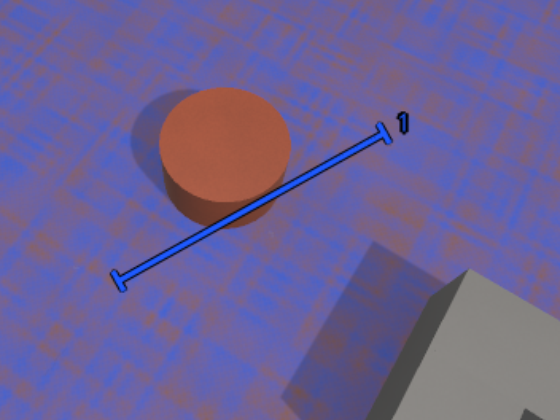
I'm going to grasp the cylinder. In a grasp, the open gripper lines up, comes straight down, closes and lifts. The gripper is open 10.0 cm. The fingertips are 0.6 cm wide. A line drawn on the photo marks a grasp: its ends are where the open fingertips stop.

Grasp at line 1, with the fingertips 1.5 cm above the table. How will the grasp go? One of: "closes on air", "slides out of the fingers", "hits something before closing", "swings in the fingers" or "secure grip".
slides out of the fingers
